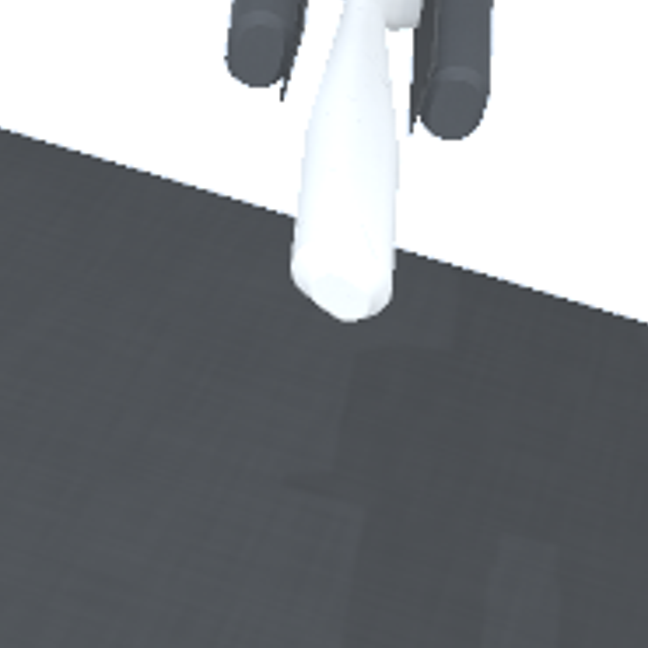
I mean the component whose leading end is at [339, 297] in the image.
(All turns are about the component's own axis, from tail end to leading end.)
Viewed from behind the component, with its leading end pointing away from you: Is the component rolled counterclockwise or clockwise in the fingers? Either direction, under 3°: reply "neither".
counterclockwise
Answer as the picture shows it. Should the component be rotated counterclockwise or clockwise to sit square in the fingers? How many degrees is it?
counterclockwise, 22°
